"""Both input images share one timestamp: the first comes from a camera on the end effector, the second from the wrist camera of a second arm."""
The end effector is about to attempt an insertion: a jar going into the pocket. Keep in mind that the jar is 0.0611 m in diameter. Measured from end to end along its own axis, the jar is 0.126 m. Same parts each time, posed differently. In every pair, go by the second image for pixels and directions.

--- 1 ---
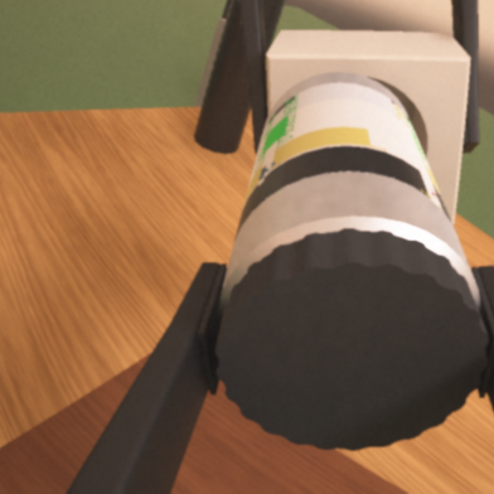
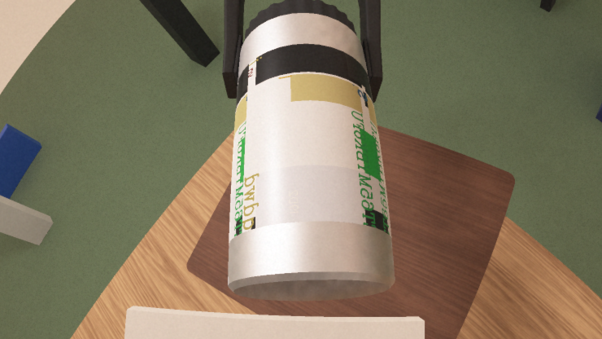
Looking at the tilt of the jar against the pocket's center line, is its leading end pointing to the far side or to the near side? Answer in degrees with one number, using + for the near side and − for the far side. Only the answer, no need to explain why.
0
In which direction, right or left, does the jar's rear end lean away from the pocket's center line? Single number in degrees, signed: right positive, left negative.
-2
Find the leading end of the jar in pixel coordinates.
(311, 292)
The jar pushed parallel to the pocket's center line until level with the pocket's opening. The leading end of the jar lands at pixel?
(310, 322)
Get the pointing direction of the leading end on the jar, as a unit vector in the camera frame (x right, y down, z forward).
[0.00, 0.96, -0.29]

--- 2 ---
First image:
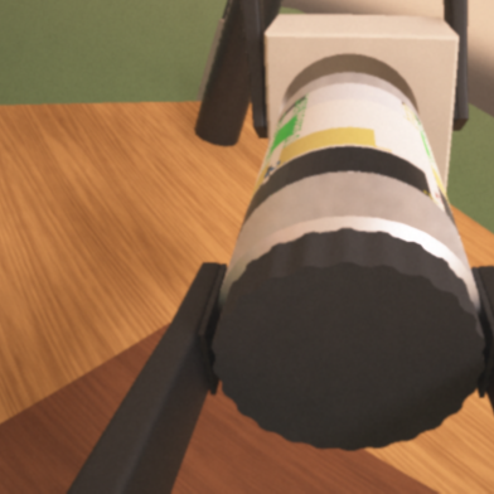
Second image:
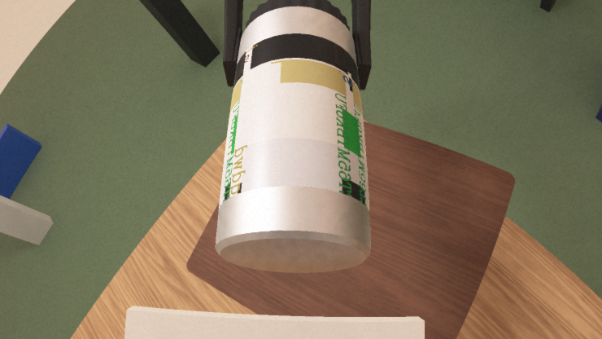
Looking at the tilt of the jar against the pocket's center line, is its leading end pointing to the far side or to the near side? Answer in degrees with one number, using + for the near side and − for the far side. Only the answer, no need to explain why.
0
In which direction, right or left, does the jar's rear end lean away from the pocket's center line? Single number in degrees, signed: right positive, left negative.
0
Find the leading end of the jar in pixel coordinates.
(292, 259)
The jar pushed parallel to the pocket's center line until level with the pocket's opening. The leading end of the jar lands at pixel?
(290, 322)
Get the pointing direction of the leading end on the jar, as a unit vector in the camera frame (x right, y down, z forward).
[-0.04, 0.96, -0.29]

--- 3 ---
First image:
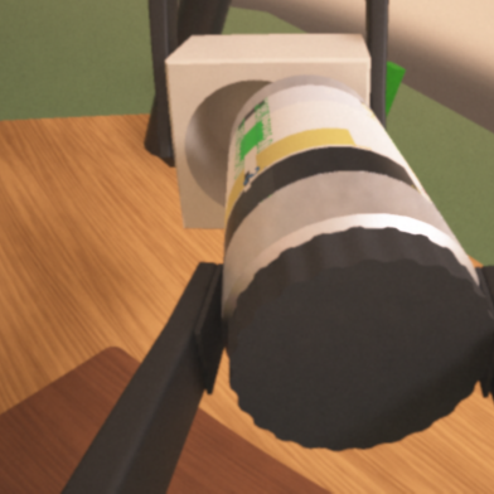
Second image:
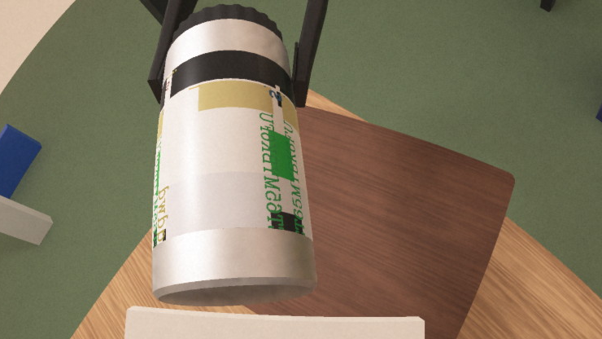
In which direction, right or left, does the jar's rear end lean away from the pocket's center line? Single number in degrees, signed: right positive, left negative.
-7
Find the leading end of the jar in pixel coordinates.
(235, 297)
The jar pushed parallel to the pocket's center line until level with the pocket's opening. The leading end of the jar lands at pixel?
(234, 319)
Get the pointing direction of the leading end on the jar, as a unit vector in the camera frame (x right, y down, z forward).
[0.08, 0.95, -0.29]

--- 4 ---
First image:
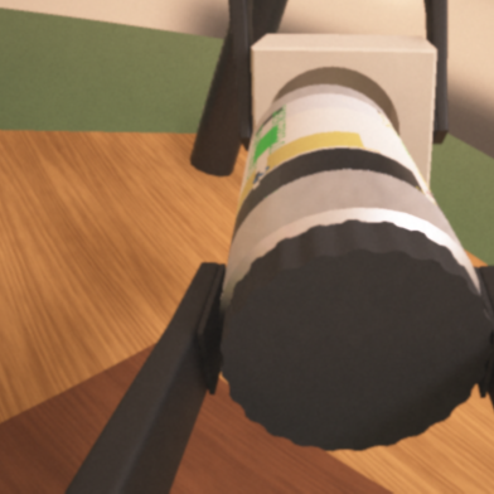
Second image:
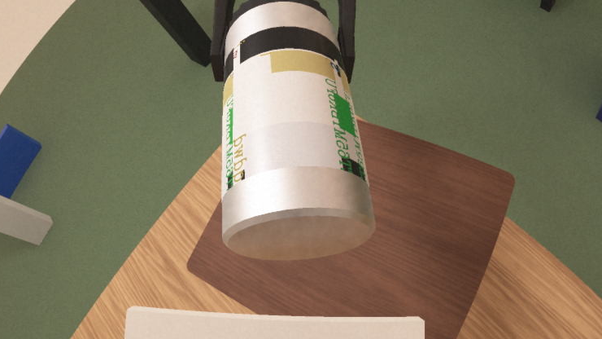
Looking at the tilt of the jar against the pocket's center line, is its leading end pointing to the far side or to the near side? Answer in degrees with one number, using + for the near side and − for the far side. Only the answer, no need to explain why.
1
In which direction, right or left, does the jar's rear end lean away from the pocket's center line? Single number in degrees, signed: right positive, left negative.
-6
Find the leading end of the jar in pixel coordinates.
(299, 242)
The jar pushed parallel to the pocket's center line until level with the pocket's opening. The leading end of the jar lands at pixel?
(297, 323)
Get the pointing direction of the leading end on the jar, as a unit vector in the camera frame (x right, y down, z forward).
[0.06, 0.95, -0.31]

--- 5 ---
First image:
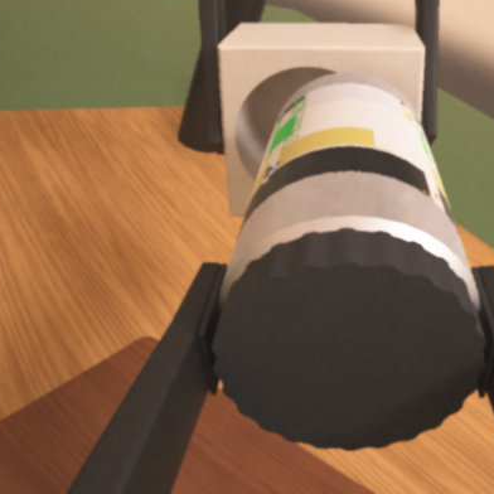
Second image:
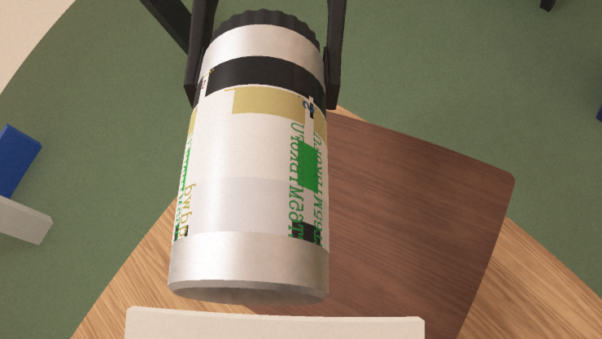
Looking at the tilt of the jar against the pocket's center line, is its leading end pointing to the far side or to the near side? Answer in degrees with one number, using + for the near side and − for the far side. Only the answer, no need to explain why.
0
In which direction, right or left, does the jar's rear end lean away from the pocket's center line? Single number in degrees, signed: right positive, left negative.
0
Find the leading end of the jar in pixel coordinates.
(247, 298)
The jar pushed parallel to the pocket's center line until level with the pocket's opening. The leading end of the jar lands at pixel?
(246, 320)
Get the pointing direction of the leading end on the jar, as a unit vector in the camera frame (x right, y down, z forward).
[-0.04, 0.96, -0.29]
